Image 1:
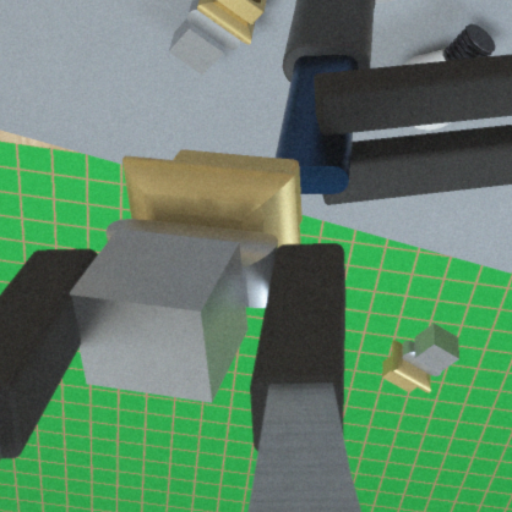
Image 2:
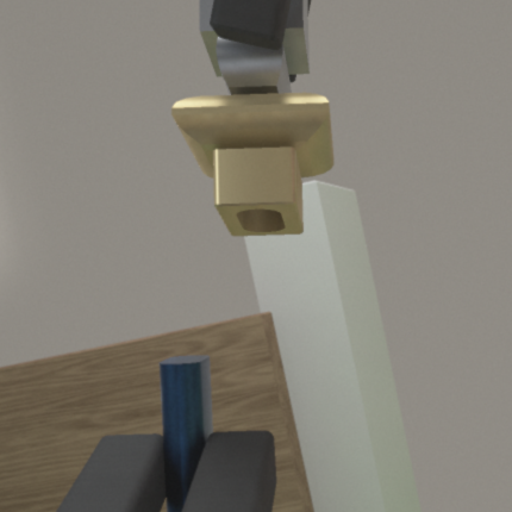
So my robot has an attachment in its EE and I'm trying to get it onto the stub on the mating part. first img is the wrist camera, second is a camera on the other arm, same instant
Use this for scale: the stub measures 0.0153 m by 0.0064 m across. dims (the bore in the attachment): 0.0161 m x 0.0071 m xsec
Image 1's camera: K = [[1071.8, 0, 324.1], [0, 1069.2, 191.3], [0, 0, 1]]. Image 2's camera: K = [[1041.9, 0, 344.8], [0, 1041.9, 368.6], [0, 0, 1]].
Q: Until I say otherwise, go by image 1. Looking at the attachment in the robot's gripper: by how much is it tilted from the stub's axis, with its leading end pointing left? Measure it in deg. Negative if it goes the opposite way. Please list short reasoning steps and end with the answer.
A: Leading end at [241, 185]
30 mm back along its center line: [179, 286]
If it were straight, that would be at [215, 289]
The difference has a component of 36.1 px left
At about 6.68 px/mm, that's 36.1 / 6.68 = 5.4 mm
Its back end leans asin(5.4 / 30) = 10° that way, so its leading end points right
Answer: -10
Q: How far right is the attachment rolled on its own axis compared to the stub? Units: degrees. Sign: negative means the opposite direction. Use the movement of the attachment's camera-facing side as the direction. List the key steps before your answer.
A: Across its leading end, its midline runs from [182, 179] to [301, 191]
Matched to the stub, that would run from [182, 179] to [301, 191]
So it's rolled about 0°
Answer: 0
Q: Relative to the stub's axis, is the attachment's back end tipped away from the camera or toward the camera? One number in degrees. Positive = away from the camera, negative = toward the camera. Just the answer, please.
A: 2
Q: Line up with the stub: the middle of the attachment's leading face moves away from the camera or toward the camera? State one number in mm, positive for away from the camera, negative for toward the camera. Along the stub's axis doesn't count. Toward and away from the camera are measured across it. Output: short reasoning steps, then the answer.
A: Image 1: leading end at [241, 185], stub at [309, 180]
Image 2: leading end at [261, 221], stub at [185, 359]
Let g be the gap along the axis, d the offset away from image 1's camera, and s the offset to the right in image 1
s ≈ -12.2 mm
In image 1 it looks 2.6 mm out along the axis: 0.52 g + 0.85 d + 0.05 s = 2.6
In image 2 it looks 21.9 mm out along the axis: 1.0 g + 0.03 d - 0.07 s = 21.9
Solving: g = 21.3 mm, d = -9.3 mm
Answer: 9.3
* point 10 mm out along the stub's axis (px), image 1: [305, 207]
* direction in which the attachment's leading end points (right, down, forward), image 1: [0.25, -0.52, 0.82]
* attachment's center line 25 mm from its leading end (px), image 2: [258, 72]
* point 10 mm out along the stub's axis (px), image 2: [182, 295]
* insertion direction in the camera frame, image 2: [0.03, 1.00, 0.09]
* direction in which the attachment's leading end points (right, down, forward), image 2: [0.03, 1.00, -0.09]
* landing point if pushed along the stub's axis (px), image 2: [266, 352]
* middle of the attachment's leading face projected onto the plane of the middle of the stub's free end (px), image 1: [255, 127]
